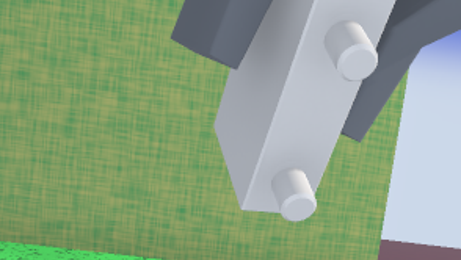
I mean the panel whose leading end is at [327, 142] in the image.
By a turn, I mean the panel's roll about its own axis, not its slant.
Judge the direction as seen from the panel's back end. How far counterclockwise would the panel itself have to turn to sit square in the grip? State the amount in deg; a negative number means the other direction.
+21

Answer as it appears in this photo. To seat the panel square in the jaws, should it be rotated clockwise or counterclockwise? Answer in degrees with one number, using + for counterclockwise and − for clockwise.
-21

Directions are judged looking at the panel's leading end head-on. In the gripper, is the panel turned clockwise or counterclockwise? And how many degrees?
counterclockwise, 21°

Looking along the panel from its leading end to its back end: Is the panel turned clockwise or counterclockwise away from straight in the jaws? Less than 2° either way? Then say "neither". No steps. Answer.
counterclockwise
